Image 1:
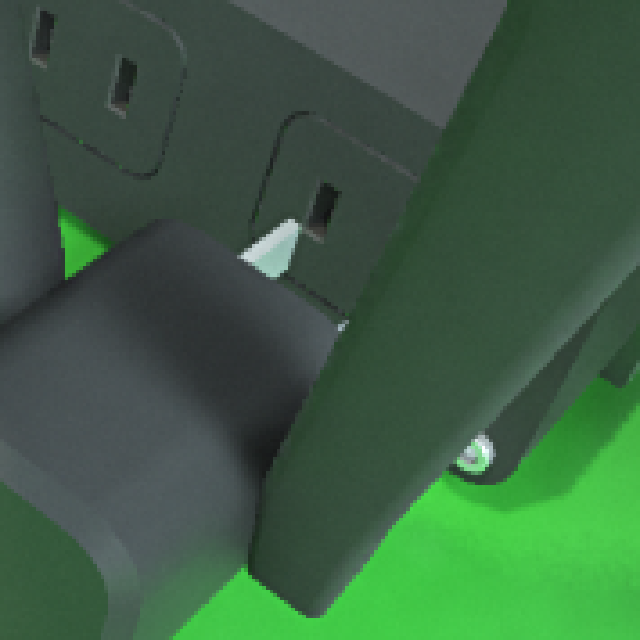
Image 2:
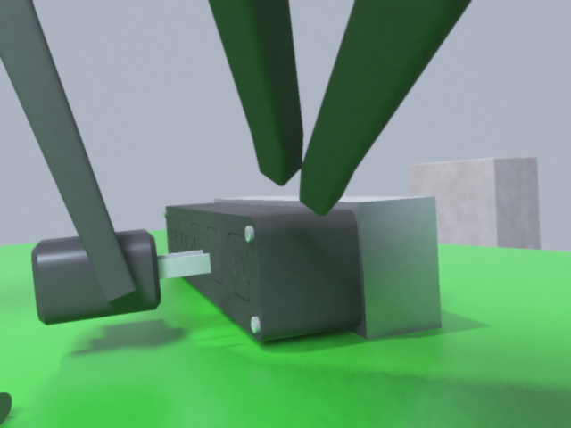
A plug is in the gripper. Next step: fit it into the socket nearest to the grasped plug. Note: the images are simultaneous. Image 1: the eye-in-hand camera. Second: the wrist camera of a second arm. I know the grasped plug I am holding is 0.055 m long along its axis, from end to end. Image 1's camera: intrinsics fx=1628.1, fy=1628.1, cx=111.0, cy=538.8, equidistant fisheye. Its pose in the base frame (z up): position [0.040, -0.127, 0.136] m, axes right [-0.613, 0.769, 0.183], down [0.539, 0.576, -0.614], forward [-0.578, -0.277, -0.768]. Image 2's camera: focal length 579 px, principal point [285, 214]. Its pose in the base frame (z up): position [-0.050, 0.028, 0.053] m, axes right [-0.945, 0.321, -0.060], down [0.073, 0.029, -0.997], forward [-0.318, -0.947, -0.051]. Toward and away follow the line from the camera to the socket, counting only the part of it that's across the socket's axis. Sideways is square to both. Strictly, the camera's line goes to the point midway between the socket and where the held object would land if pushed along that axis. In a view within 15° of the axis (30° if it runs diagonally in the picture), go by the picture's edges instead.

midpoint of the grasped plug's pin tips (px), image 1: [338, 274]
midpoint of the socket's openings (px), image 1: [366, 241]
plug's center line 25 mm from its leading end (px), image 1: [196, 391]
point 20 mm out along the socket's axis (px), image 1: [267, 321]
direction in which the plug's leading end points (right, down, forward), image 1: [0.63, -0.55, 0.55]
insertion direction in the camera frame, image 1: [0.61, -0.54, 0.58]
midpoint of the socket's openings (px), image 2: [238, 265]
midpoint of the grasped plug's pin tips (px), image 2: [207, 260]
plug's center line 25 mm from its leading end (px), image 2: [133, 270]
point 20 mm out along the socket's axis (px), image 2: [182, 271]
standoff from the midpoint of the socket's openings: 11.4 mm
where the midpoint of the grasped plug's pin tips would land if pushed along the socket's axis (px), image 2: [239, 257]
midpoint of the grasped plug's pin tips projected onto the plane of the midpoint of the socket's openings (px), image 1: [391, 230]

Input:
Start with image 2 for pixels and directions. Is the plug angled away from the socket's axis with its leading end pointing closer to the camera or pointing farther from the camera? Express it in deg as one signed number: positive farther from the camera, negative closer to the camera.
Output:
-1

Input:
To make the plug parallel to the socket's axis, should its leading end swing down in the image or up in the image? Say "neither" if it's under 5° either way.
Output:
neither

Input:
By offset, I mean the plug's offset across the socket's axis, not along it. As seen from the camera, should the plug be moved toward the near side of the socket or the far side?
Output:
far

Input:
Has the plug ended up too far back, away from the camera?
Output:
No

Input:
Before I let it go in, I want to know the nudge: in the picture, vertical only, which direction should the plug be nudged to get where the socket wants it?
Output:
Down
